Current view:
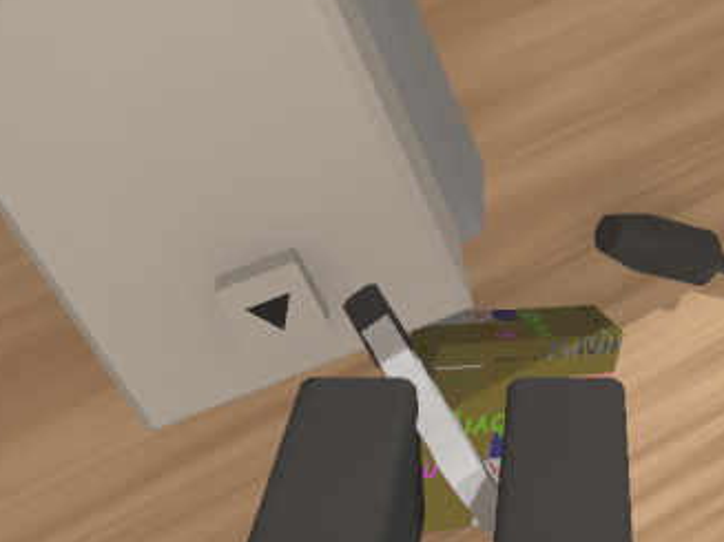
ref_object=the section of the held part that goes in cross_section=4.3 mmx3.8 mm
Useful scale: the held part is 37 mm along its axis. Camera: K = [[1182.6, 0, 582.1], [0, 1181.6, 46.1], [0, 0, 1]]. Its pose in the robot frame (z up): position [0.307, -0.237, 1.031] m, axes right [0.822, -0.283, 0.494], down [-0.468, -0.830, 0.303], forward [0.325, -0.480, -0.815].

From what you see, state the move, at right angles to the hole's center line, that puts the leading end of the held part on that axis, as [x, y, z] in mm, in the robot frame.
[-9.1, 2.1, -2.9]

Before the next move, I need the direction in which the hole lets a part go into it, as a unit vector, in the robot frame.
[0.31, 0.00, -0.95]

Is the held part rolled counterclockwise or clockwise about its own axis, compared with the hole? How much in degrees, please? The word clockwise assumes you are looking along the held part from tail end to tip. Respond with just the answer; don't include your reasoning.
counterclockwise, 7°

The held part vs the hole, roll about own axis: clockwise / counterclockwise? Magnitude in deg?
counterclockwise, 7°

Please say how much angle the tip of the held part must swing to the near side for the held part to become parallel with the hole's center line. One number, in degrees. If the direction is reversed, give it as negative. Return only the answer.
7

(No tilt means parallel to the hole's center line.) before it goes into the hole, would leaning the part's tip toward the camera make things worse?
no

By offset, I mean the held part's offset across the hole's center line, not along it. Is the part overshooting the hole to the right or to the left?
right

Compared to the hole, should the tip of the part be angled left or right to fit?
Right.

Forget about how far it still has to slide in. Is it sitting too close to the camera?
Yes

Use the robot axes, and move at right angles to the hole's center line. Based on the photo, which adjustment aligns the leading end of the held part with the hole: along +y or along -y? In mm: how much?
+y, 2 mm

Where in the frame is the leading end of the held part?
(360, 296)

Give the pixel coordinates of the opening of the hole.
(273, 311)

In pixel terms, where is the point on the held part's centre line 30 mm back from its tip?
(455, 453)

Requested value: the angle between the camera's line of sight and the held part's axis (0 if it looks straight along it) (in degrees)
34°

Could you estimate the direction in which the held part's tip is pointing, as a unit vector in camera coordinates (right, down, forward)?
[-0.45, -0.30, 0.84]

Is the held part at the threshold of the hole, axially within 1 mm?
yes

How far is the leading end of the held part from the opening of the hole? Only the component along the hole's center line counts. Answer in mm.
0 mm

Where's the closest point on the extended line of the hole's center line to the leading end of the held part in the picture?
(273, 313)

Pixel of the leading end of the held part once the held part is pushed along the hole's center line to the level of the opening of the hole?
(360, 293)

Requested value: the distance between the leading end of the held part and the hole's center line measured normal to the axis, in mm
10 mm
